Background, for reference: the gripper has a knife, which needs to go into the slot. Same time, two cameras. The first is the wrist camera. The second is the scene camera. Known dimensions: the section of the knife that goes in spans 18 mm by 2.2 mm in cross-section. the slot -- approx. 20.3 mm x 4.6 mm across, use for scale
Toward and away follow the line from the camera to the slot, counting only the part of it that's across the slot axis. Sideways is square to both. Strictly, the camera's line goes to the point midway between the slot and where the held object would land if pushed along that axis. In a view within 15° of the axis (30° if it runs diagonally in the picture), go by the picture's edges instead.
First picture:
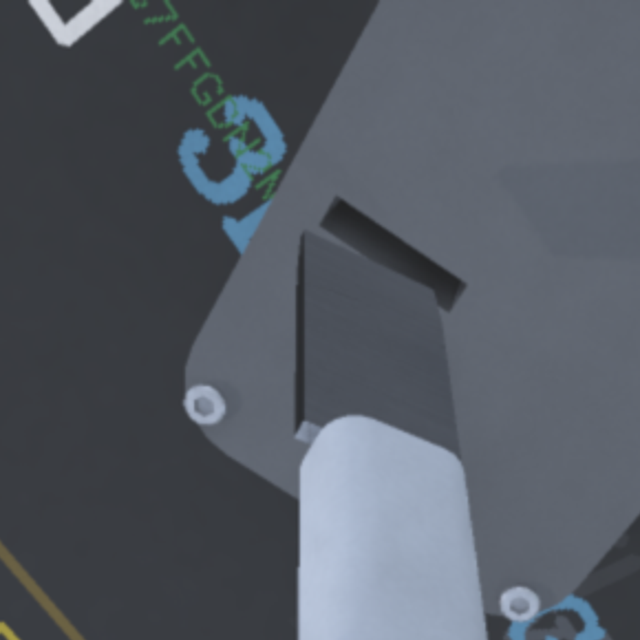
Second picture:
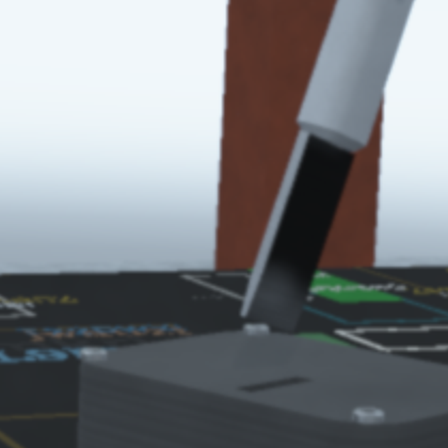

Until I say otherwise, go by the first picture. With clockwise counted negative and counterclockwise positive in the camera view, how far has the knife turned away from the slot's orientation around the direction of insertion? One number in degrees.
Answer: +3°

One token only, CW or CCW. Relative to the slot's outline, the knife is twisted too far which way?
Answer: CCW

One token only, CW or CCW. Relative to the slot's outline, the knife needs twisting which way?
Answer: CW

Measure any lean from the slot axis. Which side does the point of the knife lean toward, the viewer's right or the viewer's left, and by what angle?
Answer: The viewer's left, 17°

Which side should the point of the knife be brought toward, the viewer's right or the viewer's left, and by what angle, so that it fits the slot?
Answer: The viewer's right, 17°

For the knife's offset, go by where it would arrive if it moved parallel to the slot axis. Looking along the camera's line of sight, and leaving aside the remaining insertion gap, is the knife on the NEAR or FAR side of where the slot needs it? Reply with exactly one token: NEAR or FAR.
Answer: NEAR

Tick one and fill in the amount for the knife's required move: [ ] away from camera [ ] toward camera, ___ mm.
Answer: Away from camera, 1.1 mm

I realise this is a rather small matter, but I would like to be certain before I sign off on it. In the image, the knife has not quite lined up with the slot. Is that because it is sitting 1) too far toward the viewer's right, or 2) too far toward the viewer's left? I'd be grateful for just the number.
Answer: 2

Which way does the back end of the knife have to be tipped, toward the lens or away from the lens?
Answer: Toward the lens
